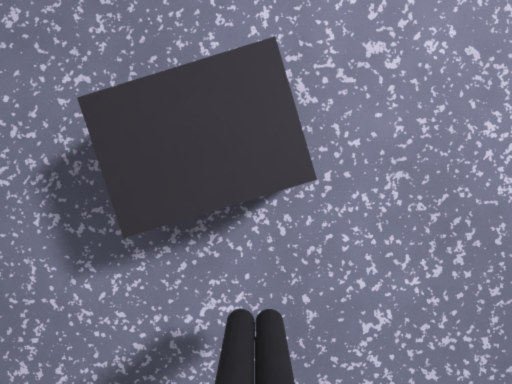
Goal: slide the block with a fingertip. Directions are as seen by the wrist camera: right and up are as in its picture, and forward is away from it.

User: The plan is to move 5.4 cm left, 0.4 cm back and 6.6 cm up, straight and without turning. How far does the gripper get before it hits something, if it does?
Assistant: About 4.8 cm

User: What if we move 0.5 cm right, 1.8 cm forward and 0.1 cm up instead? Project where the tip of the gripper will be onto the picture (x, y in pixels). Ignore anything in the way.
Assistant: (265, 309)

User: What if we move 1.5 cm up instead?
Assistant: (255, 290)
